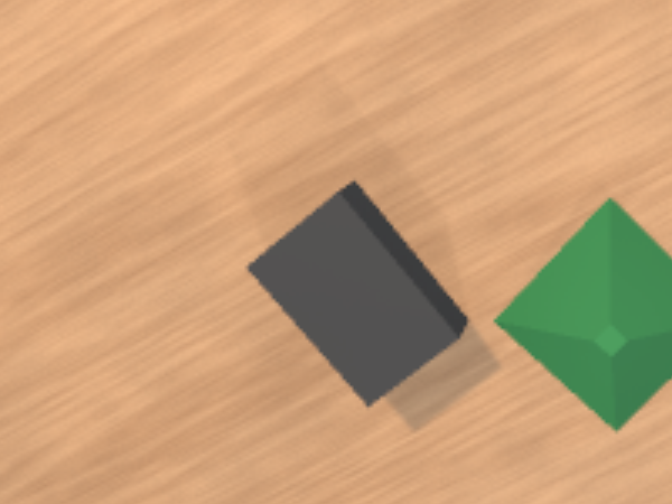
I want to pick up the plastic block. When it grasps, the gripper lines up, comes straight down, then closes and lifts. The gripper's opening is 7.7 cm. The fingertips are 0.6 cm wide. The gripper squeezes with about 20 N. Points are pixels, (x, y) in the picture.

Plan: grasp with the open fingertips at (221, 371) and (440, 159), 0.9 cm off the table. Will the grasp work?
Yes.
